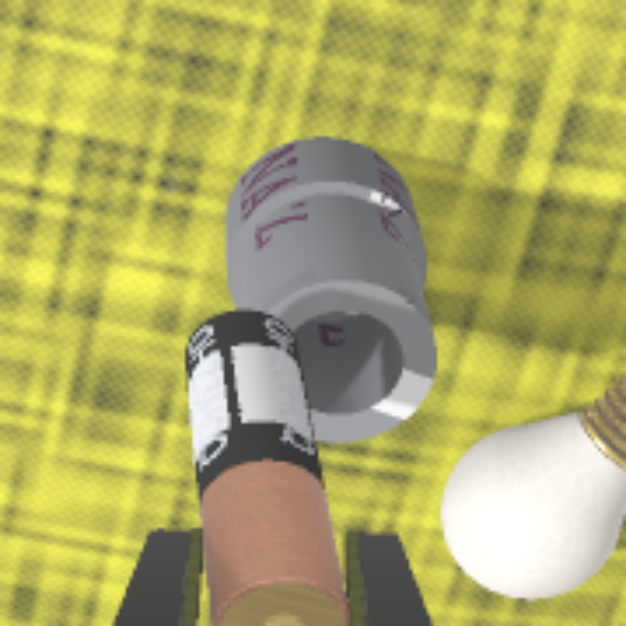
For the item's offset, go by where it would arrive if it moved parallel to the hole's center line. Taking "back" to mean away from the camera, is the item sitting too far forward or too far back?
too far forward
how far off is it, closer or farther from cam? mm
closer, 9.0 mm
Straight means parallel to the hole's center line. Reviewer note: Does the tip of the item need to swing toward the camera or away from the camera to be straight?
The tip needs to swing 6° away from the camera.
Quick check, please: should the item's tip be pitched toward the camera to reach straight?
No
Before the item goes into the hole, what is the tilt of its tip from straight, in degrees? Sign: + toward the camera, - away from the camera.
+6°
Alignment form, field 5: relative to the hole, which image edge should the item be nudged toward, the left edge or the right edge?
Right edge
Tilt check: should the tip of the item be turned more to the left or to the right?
right
